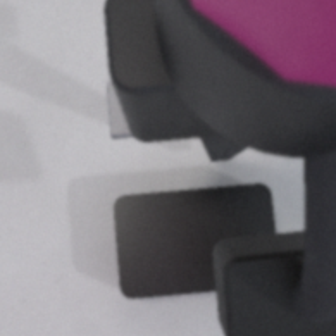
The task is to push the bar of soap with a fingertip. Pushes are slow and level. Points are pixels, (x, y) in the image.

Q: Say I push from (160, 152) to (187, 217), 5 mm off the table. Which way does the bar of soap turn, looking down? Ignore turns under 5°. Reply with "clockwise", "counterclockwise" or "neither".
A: neither
